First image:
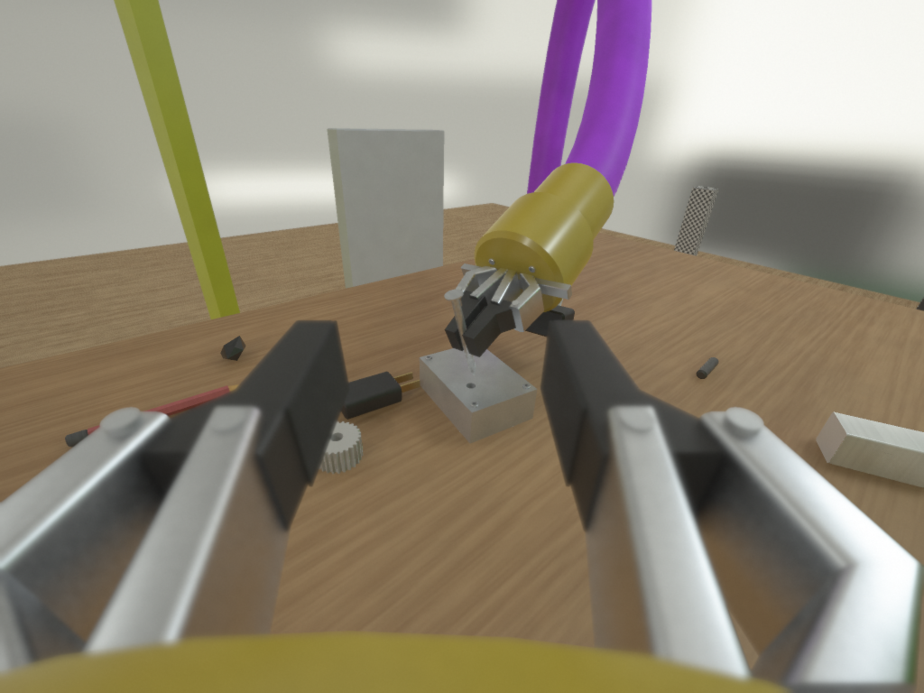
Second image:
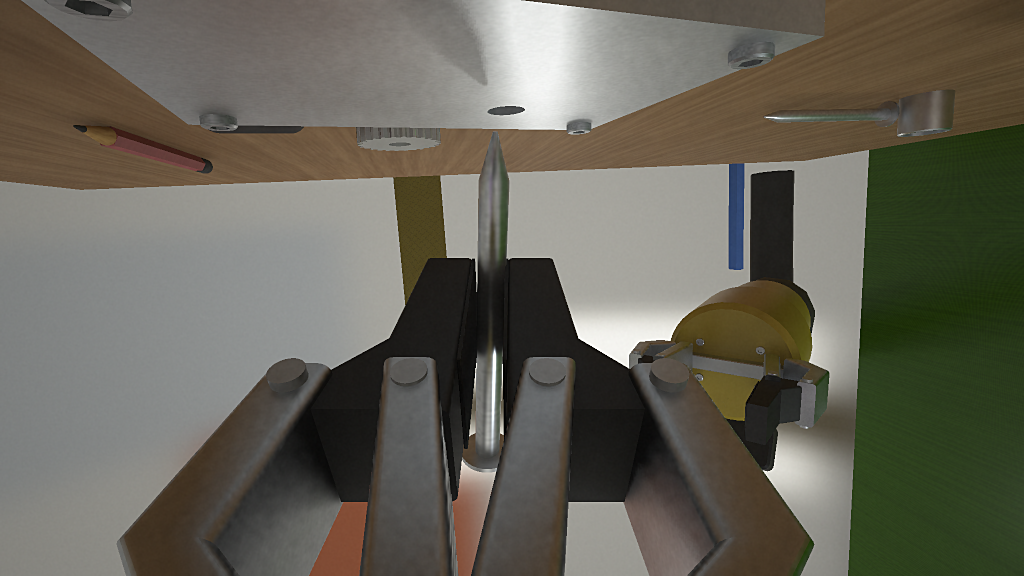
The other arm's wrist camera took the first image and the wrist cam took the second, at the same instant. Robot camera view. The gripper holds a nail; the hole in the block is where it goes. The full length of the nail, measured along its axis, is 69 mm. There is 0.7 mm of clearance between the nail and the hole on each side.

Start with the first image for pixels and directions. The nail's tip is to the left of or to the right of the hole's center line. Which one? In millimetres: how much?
2 mm right

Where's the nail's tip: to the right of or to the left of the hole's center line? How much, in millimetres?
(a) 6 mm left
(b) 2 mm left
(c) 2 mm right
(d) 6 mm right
c

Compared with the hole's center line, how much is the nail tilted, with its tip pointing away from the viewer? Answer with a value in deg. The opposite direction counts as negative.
9

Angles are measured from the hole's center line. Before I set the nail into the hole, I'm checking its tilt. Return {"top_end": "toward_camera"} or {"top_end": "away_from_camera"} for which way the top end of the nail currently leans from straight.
{"top_end": "toward_camera"}

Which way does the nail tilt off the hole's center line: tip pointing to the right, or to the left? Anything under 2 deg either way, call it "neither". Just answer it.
Right

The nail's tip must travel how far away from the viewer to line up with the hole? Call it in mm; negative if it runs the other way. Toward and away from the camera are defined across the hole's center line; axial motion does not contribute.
-6

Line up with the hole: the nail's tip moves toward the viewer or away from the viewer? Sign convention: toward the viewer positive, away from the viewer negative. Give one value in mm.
6

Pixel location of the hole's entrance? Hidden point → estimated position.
(470, 385)

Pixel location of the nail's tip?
(474, 375)

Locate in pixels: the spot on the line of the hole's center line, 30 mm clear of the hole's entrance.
(472, 349)

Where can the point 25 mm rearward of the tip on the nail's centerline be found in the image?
(467, 348)

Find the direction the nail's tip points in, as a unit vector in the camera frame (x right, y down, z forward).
[0.20, 0.77, 0.60]

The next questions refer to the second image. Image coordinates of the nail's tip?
(495, 131)

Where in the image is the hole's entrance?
(506, 110)

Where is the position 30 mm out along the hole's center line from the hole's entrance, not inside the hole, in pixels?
(515, 276)

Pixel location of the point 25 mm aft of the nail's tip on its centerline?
(491, 271)

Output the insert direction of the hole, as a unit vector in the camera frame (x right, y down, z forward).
[-0.06, -0.99, -0.14]

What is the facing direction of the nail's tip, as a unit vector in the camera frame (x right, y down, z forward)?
[0.04, -0.92, -0.40]

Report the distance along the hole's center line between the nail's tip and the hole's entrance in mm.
5 mm

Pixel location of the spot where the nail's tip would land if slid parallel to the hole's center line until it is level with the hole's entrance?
(493, 102)

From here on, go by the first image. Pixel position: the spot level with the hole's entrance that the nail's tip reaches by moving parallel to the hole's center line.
(474, 380)
